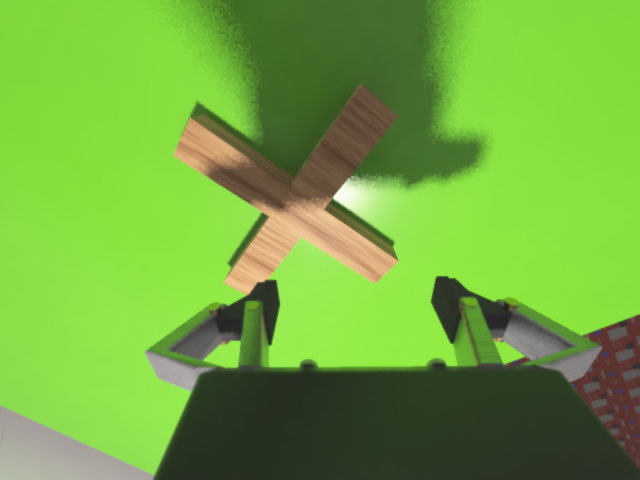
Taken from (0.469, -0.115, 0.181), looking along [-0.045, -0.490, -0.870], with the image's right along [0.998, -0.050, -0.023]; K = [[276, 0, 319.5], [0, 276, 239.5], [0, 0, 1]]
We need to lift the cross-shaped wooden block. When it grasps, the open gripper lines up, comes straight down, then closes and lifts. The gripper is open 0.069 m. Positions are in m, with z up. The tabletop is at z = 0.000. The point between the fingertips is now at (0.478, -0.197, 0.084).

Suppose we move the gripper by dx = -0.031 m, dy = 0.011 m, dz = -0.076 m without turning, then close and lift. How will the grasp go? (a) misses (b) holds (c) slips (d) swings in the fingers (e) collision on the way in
b
